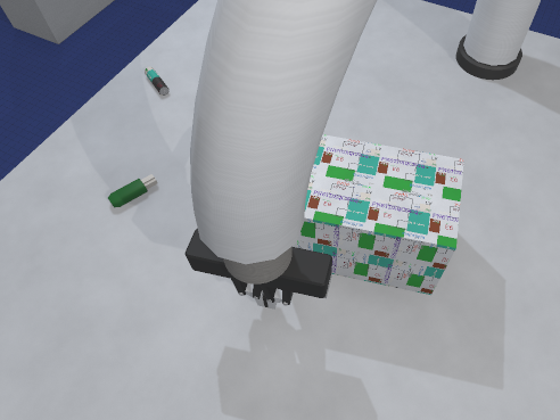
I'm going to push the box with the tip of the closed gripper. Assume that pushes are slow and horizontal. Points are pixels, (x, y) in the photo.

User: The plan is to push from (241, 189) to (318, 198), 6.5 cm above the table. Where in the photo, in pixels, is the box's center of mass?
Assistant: (366, 213)

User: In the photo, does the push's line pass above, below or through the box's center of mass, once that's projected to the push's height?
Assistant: Through it

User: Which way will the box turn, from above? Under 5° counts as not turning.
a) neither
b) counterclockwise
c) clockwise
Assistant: a
